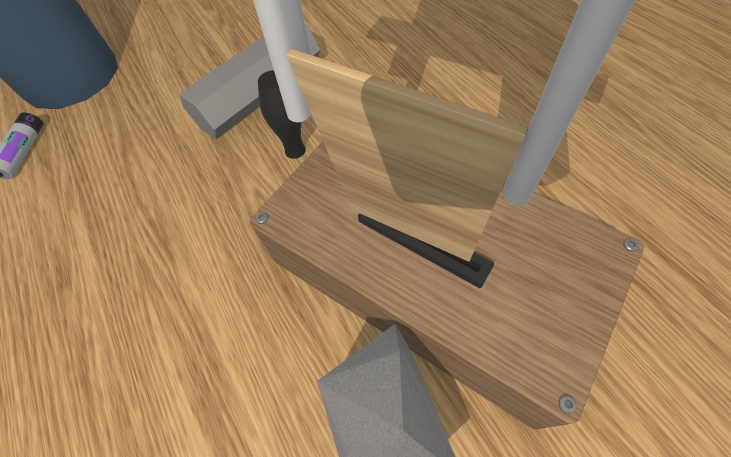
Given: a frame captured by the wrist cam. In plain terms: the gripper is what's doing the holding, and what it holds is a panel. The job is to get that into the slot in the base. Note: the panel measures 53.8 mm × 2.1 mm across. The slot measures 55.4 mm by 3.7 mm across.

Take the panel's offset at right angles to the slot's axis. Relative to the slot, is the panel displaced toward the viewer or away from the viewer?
Toward the viewer
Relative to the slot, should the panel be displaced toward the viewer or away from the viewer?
Away from the viewer
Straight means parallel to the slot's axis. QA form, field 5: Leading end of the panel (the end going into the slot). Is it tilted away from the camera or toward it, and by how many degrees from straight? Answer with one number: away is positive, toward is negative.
10°
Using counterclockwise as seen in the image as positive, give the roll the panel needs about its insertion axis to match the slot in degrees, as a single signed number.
-5
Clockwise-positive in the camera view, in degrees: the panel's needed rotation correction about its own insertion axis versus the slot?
5°
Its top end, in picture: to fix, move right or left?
right
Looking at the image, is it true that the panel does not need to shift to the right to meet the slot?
No
